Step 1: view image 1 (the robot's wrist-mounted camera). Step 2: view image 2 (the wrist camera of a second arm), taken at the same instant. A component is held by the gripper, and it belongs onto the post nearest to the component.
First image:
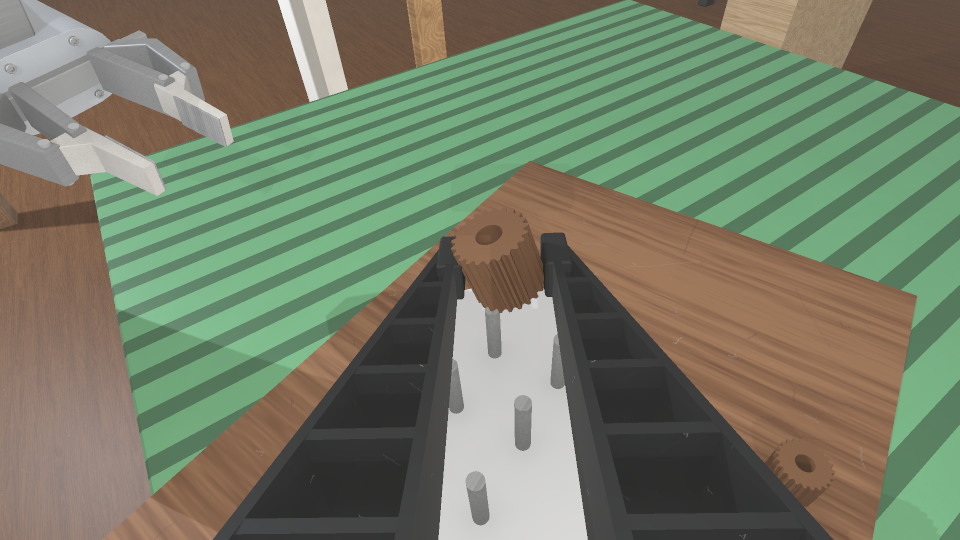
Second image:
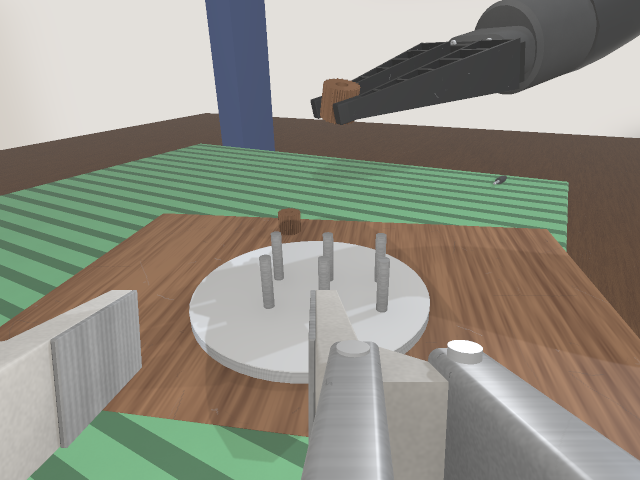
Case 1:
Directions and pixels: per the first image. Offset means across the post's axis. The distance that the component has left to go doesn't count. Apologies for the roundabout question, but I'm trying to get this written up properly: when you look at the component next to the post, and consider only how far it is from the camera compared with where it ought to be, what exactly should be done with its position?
Move it farther from the camera
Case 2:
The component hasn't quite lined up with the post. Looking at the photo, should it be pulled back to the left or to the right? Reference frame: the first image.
It should be pulled back to the right.
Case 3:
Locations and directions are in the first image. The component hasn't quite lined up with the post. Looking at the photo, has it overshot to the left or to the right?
It has overshot to the left.
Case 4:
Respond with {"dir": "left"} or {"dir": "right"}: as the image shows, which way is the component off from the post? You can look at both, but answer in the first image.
{"dir": "left"}
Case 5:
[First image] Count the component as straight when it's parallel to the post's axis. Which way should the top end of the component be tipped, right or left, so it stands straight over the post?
It should be tipped right.
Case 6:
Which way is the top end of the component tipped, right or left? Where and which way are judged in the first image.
It's tipped left.
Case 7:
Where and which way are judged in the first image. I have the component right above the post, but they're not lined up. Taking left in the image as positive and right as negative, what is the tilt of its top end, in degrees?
15.9°
